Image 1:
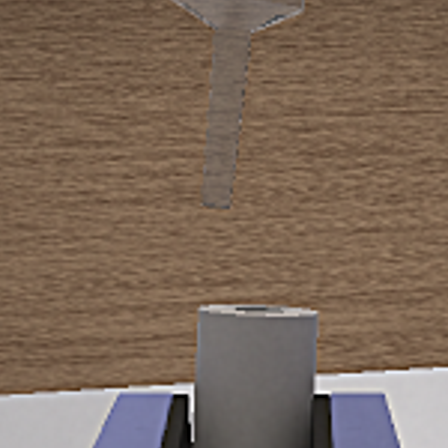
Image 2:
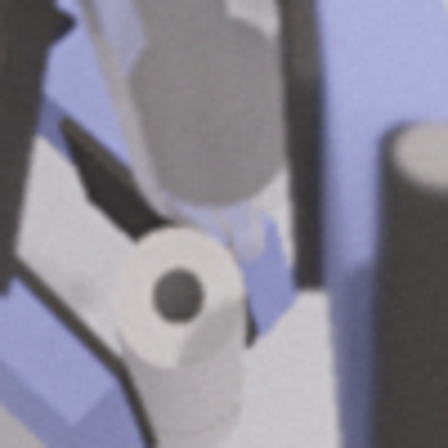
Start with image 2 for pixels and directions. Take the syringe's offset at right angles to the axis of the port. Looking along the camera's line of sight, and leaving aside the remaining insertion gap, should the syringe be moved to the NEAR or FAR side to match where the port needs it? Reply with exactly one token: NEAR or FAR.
NEAR

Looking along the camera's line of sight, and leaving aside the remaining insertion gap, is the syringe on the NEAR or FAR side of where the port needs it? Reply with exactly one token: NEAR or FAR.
FAR

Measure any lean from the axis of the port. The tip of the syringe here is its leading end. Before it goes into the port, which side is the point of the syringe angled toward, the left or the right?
It's angled toward the right.

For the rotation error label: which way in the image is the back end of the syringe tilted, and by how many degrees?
Left, 5.2°

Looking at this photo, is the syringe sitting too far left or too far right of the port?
It's sitting too far right.
